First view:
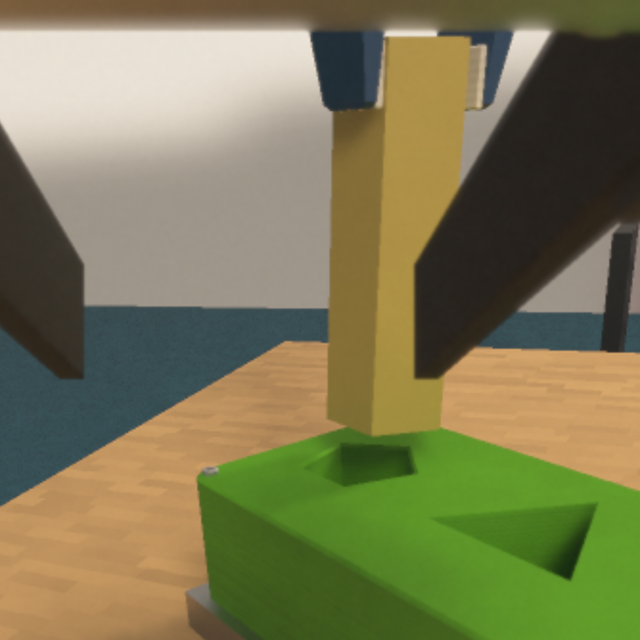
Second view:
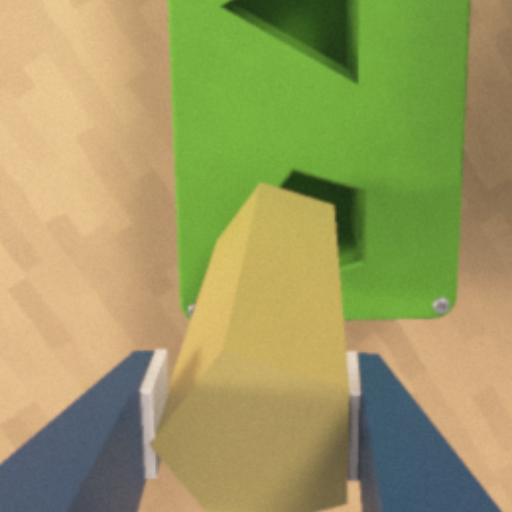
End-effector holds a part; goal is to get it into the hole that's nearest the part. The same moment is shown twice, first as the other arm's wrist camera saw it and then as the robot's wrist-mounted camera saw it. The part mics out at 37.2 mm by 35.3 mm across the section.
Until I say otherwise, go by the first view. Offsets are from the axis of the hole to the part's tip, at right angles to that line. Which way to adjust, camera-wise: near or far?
Near.

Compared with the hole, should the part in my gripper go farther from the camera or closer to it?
It should go closer to the camera.

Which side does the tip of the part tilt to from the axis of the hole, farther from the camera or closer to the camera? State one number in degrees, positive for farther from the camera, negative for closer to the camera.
-2

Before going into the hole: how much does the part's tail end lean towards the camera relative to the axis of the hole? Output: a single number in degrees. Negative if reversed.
-2

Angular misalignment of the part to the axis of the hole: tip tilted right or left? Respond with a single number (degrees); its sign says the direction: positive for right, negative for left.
-3

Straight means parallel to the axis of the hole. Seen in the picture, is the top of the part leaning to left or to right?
right

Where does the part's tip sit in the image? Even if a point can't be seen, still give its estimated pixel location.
[386, 419]

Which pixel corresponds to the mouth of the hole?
[361, 462]

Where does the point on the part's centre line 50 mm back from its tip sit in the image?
[394, 259]

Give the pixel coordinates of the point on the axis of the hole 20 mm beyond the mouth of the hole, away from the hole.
[360, 403]

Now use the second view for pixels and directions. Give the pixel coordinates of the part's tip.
[281, 241]

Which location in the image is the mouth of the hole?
[312, 228]

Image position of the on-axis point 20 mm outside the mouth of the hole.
[317, 250]

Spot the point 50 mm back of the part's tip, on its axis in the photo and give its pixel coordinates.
[273, 311]

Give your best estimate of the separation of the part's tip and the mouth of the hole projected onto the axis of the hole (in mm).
12 mm

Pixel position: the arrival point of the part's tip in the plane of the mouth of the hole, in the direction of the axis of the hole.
[280, 227]

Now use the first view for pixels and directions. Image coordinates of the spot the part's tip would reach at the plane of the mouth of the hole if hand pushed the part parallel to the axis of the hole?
[386, 454]
